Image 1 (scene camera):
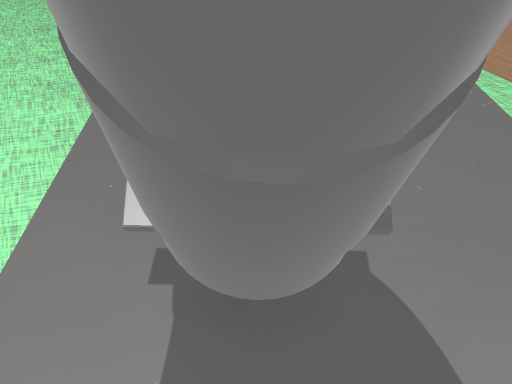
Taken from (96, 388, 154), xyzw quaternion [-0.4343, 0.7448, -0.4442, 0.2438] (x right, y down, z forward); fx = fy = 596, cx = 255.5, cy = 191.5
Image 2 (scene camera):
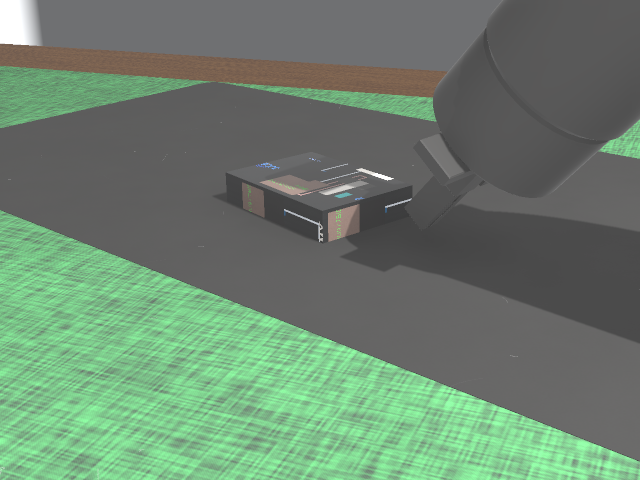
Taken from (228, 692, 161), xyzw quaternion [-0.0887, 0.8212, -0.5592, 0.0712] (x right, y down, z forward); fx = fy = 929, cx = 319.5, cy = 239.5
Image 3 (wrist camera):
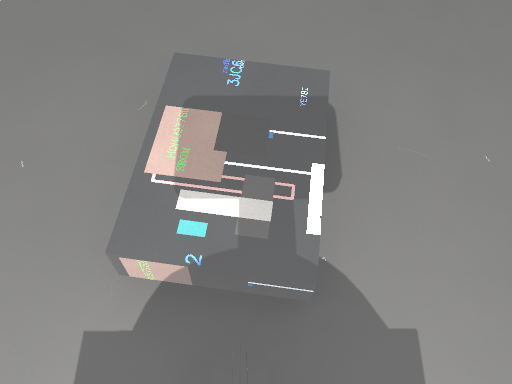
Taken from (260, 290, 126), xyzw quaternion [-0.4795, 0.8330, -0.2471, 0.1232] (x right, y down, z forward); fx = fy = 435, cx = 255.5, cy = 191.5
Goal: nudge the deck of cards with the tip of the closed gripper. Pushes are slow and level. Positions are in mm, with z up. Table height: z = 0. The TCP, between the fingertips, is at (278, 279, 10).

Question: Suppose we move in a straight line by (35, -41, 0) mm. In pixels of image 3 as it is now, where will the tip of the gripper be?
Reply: (299, 194)

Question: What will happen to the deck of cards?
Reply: It slides, and turns counterclockwise by about 25° (seen from above).
